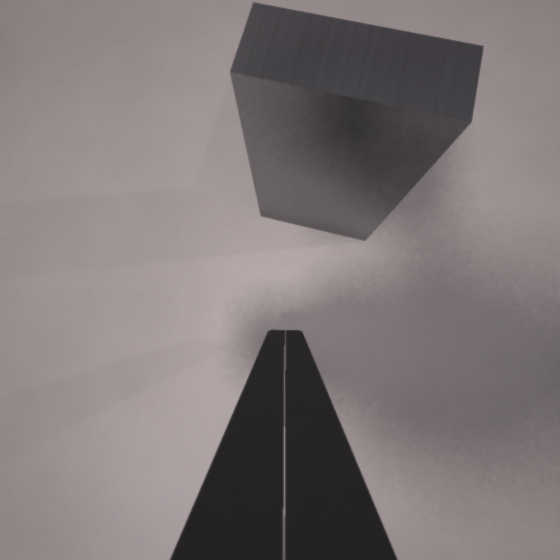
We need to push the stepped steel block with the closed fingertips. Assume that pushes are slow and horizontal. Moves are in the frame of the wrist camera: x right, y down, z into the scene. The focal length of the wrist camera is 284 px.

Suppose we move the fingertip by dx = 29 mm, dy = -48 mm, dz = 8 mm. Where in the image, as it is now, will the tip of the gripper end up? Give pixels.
[359, 204]

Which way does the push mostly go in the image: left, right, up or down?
up

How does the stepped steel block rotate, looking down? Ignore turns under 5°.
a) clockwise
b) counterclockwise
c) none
b

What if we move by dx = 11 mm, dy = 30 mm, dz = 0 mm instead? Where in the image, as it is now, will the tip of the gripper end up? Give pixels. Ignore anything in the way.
[316, 419]

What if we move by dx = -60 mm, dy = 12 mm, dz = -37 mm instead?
[18, 421]
